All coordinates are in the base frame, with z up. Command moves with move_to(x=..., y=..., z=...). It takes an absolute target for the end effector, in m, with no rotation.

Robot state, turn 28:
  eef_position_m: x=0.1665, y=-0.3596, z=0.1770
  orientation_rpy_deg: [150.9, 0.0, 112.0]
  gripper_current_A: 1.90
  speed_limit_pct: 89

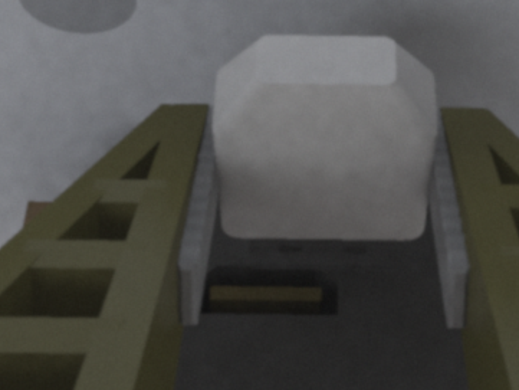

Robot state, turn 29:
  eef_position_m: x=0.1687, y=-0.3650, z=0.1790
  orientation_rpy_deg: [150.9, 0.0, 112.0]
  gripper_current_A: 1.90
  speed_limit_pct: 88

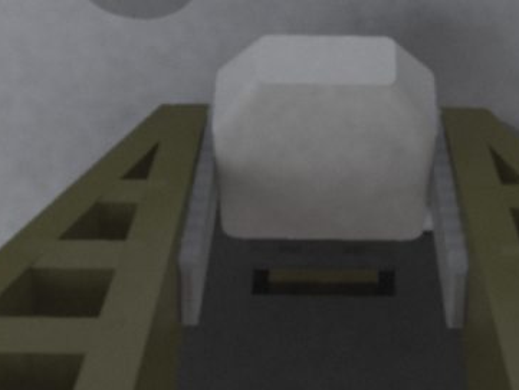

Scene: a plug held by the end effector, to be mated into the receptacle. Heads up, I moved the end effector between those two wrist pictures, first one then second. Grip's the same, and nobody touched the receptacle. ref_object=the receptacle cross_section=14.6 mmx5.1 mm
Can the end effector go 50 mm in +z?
move_to(x=0.1687, y=-0.3650, z=0.2290)
